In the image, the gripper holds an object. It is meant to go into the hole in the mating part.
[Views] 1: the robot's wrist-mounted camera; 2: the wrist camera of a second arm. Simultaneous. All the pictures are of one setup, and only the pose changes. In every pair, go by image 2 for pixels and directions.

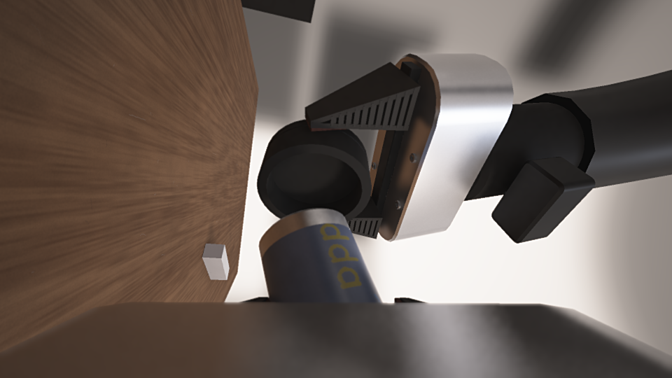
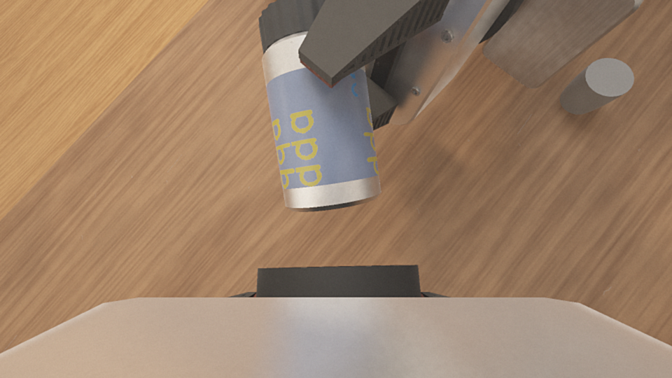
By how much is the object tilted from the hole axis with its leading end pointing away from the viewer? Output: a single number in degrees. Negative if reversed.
21
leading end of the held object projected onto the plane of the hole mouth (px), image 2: (335,266)

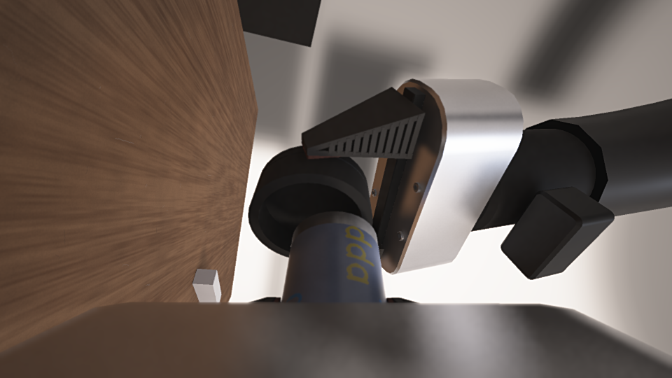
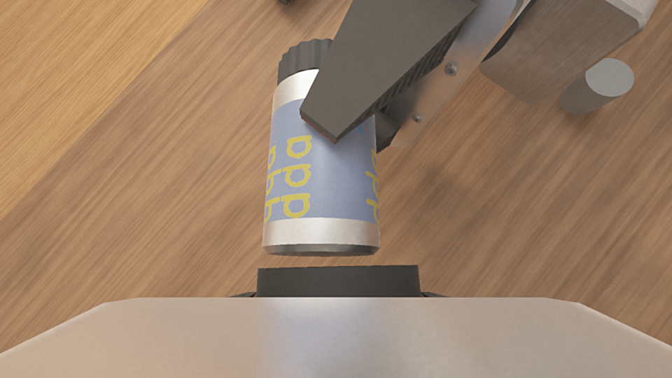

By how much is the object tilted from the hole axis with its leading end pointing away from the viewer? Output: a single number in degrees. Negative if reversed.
-1
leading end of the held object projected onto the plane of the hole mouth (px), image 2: (321,266)

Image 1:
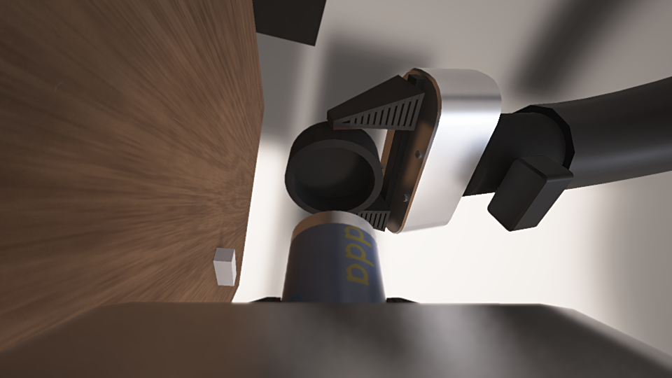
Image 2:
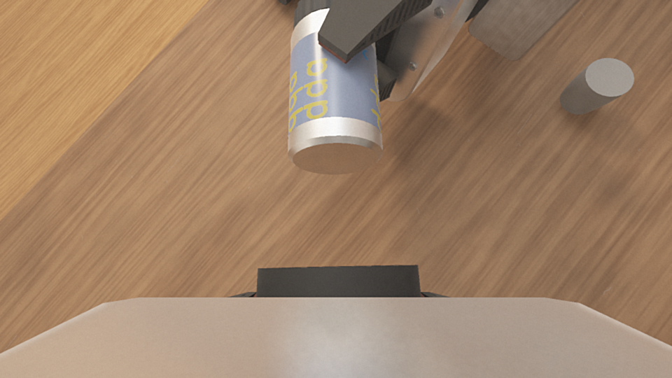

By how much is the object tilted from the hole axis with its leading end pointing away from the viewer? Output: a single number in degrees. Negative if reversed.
0
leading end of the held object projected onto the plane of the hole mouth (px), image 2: (337,266)

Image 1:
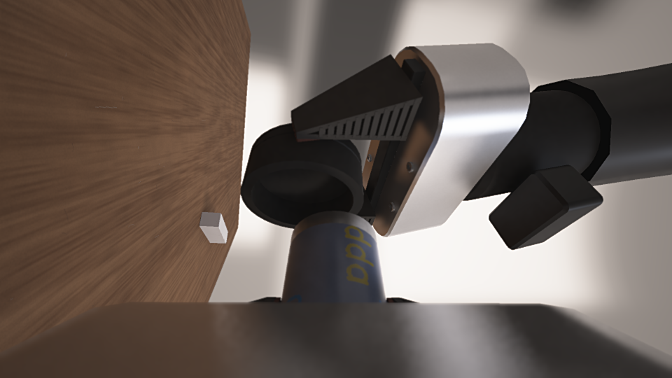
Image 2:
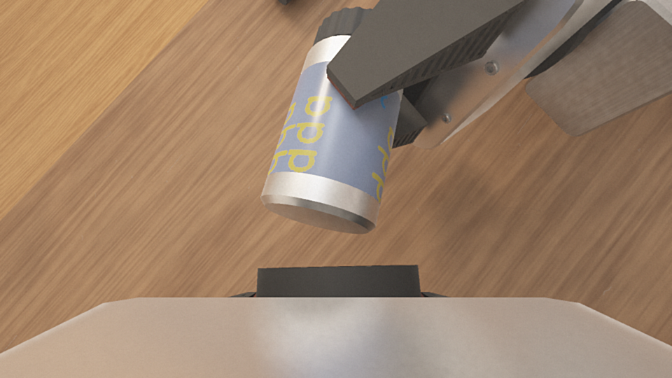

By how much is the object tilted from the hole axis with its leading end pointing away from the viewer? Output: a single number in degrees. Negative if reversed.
0
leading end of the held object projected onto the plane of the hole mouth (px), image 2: (316,267)
